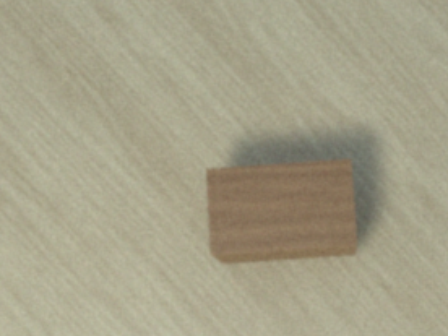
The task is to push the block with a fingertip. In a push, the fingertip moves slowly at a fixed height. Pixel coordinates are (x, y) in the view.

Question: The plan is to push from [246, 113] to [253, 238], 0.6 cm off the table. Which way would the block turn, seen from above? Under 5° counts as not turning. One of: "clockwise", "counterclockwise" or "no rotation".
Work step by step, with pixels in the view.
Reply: In the view, it goes mostly down.
The center of mass is at [284, 213]. Projected to the push's height, it's at [286, 218].
The push's line passes left of the center of mass.
Pushing down, left of the center of mass, turns it counterclockwise.
Answer: counterclockwise
